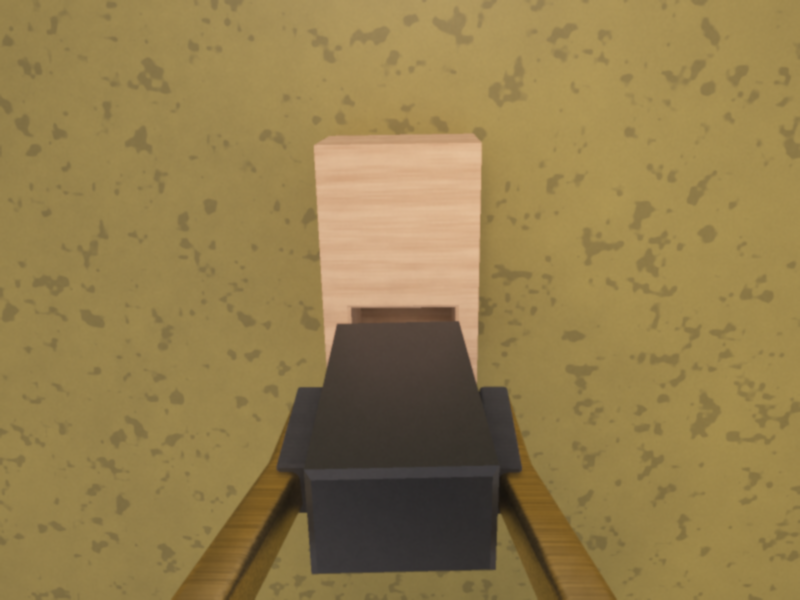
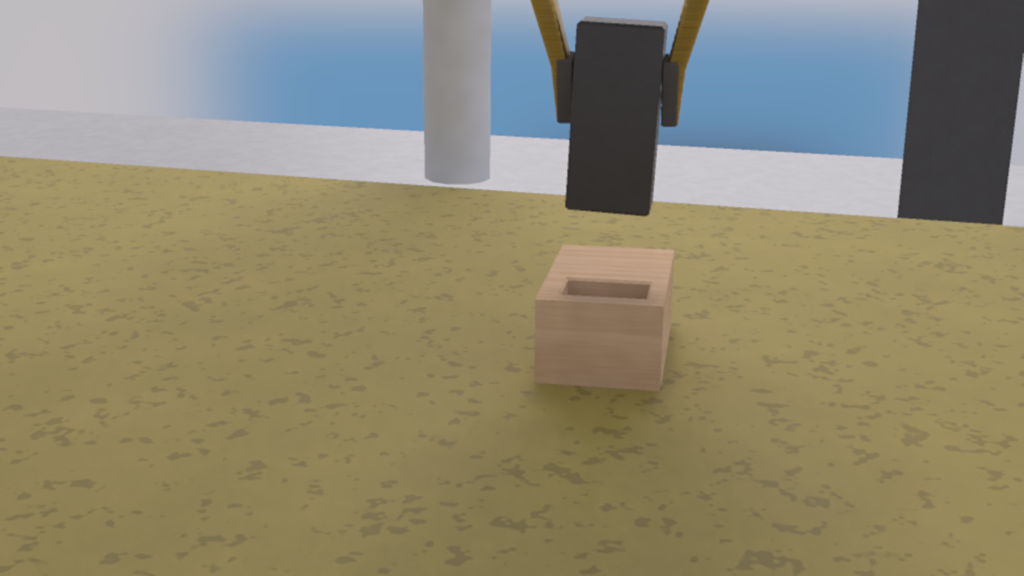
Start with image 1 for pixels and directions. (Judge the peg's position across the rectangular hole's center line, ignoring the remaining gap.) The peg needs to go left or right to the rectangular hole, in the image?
Right
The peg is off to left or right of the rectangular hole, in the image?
Left
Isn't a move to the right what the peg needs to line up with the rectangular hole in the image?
Yes
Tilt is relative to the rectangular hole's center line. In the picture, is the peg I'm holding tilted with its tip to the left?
Yes
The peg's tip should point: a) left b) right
b
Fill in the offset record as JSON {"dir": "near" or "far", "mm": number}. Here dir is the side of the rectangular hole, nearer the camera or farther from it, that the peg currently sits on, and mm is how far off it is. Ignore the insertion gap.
{"dir": "near", "mm": 7.1}
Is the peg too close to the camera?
Yes.
